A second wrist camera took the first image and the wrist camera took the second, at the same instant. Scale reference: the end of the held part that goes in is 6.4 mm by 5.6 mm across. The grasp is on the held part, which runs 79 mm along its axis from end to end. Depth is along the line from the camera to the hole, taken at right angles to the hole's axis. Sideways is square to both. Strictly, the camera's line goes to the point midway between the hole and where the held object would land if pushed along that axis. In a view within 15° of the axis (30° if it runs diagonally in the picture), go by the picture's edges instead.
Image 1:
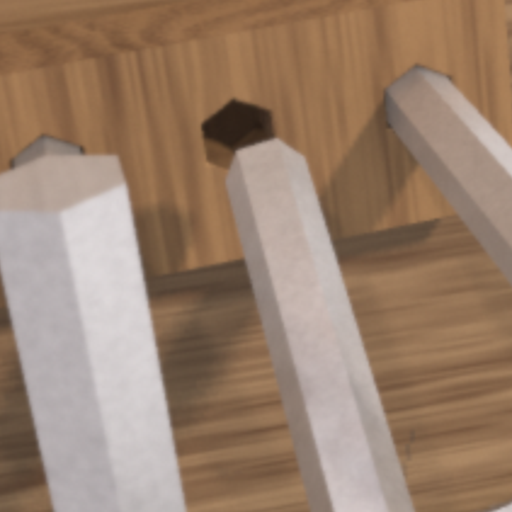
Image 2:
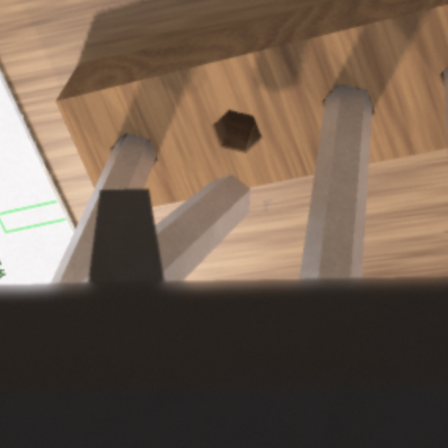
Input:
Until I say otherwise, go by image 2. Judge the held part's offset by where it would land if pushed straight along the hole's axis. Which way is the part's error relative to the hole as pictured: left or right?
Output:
Right
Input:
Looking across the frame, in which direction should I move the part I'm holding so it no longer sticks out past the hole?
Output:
To the left.
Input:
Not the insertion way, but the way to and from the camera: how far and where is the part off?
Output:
2.1 mm too far from the camera
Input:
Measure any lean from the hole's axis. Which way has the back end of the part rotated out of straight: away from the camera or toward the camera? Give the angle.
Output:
Toward the camera, 19°
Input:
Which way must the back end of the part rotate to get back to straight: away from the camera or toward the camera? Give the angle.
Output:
Away from the camera, 19°
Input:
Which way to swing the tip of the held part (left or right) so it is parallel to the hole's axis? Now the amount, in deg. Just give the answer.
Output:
10° left
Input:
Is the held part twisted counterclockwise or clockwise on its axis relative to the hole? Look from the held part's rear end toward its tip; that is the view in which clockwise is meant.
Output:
clockwise
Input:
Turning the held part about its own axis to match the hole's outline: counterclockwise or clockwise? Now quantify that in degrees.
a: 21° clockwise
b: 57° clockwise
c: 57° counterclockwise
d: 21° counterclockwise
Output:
d
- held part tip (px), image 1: (263, 165)
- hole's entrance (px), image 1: (239, 138)
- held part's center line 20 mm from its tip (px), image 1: (318, 359)
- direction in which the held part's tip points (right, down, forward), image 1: [-0.23, -0.70, 0.68]
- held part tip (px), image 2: (229, 197)
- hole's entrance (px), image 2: (237, 131)
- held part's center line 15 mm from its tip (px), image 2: (200, 223)
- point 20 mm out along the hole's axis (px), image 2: (214, 211)
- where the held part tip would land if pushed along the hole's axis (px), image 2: (243, 146)
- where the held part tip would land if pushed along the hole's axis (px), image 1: (235, 111)
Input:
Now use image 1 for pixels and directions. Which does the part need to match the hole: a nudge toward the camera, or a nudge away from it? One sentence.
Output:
It needs a nudge away from the camera.
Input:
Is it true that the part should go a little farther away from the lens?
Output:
Yes
